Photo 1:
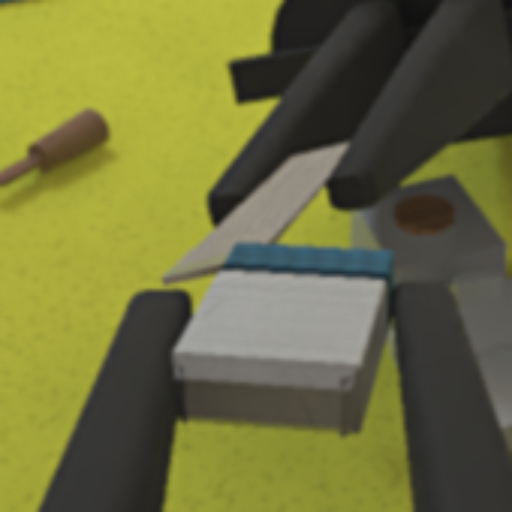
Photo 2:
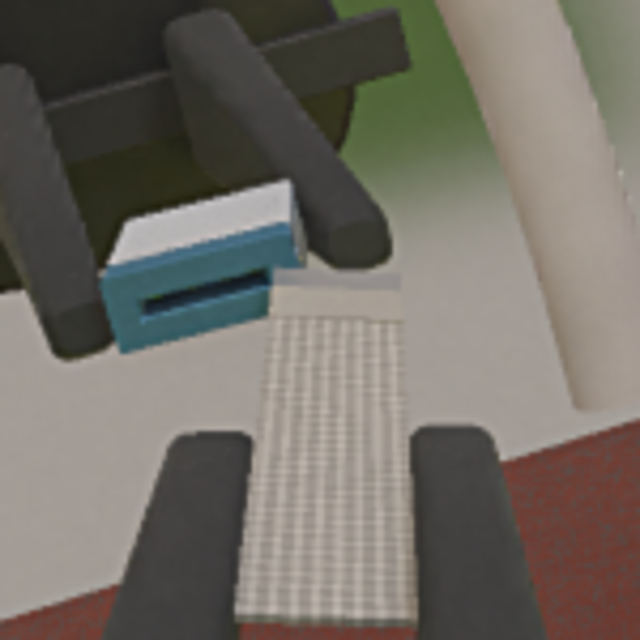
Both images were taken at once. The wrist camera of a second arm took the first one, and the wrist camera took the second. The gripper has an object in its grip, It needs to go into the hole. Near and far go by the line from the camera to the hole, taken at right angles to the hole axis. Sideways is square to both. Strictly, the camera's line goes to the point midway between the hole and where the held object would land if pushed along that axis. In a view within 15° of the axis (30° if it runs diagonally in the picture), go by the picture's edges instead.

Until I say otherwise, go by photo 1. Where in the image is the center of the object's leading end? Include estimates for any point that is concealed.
(208, 271)
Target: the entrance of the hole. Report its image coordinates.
(314, 276)
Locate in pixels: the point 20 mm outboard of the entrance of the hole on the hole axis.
(346, 199)
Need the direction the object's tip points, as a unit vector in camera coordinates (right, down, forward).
[-0.19, 0.15, -0.97]
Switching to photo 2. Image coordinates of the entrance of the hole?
(203, 294)
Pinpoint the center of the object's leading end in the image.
(337, 275)
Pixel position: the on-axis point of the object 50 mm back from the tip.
(327, 591)
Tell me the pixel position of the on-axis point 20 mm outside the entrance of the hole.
(189, 363)
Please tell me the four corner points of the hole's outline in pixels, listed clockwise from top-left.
(137, 302), (265, 270), (269, 285), (142, 318)
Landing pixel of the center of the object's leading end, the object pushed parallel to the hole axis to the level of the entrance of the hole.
(337, 270)
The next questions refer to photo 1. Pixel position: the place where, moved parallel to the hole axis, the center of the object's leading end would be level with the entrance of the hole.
(204, 278)
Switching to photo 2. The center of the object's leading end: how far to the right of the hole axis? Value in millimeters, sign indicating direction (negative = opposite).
11.4
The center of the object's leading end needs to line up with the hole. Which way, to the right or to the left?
Left
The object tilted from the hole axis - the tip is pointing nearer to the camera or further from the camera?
Nearer
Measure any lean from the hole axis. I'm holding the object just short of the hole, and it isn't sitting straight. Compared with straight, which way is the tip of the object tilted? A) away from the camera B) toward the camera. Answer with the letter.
B
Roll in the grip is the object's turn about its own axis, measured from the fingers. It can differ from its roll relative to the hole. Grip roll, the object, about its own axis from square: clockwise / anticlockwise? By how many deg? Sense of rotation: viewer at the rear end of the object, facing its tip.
Clockwise, 4°
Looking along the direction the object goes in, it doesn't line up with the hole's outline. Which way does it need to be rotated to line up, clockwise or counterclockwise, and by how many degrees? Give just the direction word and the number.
counterclockwise 17
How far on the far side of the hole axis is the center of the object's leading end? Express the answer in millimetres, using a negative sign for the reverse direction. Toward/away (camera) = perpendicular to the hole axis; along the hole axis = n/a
-2.9
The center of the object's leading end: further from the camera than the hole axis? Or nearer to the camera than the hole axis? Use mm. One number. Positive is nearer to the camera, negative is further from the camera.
2.9
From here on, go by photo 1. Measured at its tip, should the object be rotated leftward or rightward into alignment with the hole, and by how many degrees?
Rightward, 6°
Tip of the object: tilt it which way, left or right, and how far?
6° to the right
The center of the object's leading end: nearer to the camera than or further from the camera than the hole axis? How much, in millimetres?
Further, 5.9 mm
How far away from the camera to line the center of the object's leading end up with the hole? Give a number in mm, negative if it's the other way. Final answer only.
-5.9
